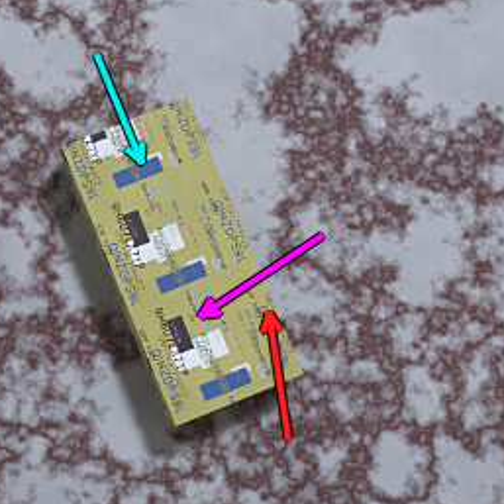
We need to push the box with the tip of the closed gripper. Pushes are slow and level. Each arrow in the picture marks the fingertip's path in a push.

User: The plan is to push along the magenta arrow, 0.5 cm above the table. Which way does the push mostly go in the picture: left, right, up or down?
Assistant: left

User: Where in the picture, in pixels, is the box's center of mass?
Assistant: (178, 263)

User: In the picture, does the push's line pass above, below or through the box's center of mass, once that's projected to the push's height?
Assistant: Below it

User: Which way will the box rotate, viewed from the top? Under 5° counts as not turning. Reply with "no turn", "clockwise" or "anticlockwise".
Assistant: clockwise
